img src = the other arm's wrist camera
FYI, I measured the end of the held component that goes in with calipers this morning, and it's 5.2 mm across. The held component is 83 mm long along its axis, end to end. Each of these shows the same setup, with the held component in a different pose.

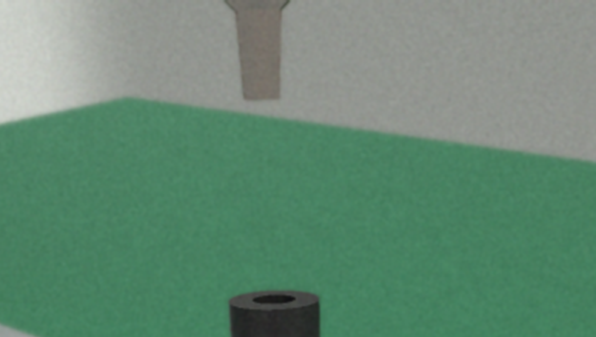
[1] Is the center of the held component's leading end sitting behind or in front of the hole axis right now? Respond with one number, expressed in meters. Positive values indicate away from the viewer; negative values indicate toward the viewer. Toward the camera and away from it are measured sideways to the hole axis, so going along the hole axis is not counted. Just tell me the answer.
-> -0.0032
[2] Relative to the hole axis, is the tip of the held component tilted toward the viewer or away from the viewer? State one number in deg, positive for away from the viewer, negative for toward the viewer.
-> 0
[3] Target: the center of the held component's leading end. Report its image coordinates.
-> [261, 100]
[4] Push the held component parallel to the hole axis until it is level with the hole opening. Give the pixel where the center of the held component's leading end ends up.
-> [269, 305]

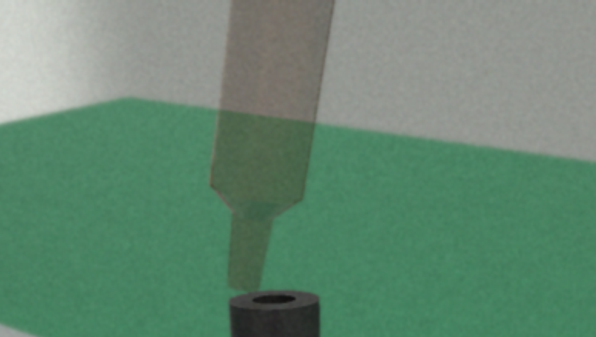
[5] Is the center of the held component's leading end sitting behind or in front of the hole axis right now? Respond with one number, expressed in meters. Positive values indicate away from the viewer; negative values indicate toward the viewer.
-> 0.0020
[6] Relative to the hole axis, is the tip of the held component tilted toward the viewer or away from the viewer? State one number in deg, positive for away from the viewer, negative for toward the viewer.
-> 7
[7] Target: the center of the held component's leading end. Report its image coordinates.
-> [243, 286]
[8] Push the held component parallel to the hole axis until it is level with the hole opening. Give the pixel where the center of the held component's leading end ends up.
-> [243, 297]

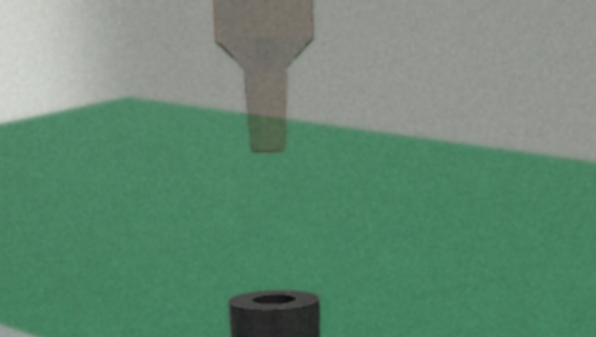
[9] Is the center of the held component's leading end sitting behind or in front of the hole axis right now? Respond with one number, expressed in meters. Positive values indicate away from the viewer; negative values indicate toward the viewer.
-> 0.0000
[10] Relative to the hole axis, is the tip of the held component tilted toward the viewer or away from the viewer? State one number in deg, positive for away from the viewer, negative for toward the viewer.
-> 0
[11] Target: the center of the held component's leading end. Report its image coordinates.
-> [268, 151]
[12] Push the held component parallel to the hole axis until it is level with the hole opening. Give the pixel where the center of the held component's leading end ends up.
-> [274, 299]

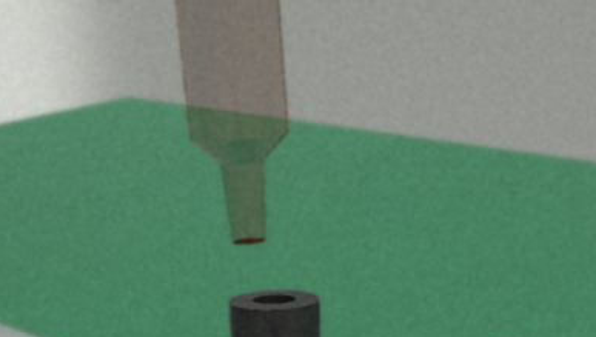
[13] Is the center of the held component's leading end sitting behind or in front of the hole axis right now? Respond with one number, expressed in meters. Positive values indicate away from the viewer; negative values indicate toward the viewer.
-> -0.0021
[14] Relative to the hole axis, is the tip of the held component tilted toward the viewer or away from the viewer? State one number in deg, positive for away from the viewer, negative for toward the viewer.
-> 3
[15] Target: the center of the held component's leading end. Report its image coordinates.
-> [249, 241]
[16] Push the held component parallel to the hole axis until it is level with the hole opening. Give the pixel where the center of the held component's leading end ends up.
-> [252, 303]
